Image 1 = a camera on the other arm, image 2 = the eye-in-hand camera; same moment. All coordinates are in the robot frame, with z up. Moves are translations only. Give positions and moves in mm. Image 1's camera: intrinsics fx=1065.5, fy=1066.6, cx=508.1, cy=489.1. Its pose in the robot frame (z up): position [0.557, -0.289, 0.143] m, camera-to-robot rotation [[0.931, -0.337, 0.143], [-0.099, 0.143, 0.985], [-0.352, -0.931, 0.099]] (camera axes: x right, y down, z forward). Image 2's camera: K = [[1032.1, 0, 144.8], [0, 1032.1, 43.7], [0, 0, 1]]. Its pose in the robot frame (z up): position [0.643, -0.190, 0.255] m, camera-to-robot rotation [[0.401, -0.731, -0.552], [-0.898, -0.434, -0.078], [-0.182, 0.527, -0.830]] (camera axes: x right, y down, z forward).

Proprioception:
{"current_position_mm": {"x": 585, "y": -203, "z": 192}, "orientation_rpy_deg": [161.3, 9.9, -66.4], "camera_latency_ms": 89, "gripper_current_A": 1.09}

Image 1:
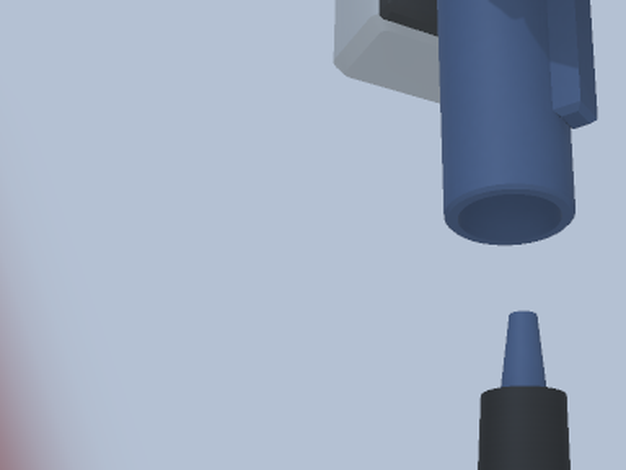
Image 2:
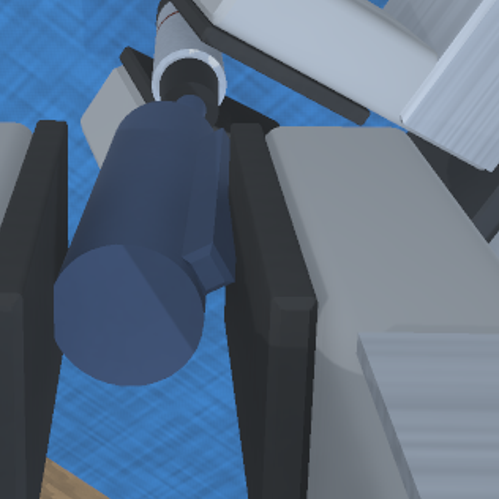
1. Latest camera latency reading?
89 ms
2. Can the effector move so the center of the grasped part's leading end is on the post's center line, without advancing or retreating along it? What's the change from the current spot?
{"x": 1, "y": -3, "z": 0}
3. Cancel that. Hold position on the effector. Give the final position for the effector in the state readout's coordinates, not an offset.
{"x": 585, "y": -203, "z": 192}
